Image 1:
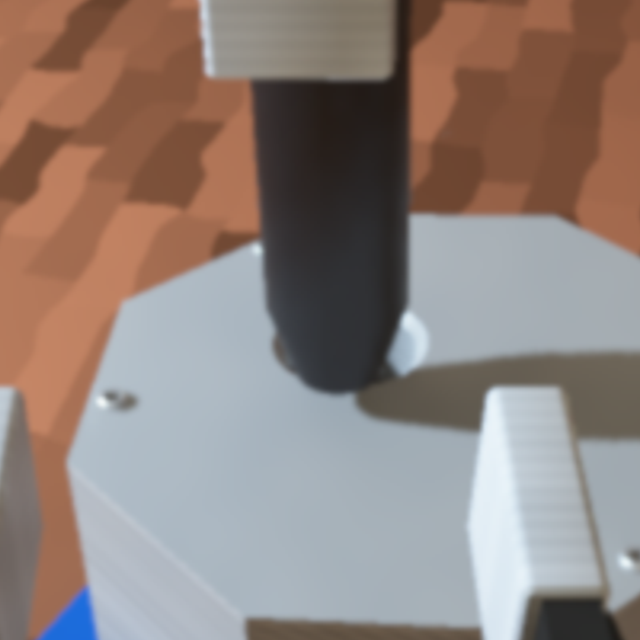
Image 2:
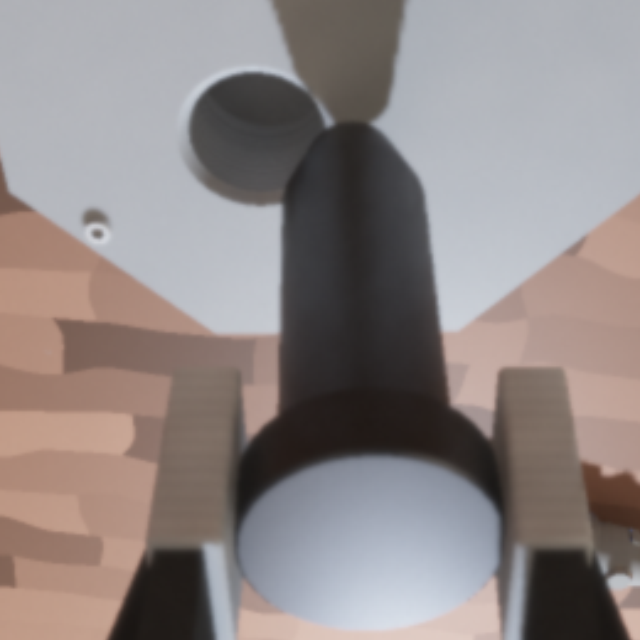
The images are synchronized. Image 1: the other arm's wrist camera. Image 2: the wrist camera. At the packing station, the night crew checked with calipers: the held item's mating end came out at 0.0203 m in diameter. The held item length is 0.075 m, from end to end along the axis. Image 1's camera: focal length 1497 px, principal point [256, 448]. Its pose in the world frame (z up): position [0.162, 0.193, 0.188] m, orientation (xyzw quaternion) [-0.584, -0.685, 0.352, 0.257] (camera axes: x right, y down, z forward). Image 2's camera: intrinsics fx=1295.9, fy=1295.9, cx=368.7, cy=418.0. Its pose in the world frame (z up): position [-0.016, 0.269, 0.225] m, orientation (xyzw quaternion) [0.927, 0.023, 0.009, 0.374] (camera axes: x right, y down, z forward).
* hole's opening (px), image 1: [349, 341]
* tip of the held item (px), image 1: [339, 367]
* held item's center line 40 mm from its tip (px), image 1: [331, 119]
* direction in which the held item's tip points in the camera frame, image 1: [0.06, 0.76, 0.65]
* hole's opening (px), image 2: [256, 139]
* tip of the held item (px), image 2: [351, 159]
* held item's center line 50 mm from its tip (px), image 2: [363, 388]
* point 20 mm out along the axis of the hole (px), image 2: [248, 217]
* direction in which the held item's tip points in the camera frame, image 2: [-0.04, -0.69, 0.72]
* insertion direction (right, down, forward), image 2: [0.00, -0.69, 0.72]
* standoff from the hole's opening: 5.3 mm
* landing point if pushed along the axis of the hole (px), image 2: [352, 140]
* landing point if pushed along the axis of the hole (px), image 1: [339, 396]
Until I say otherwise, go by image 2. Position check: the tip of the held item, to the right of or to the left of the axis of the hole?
right
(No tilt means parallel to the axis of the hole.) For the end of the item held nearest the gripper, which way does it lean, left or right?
right
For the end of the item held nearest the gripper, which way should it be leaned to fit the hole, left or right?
left
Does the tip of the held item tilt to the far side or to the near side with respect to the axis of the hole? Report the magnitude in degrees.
0°
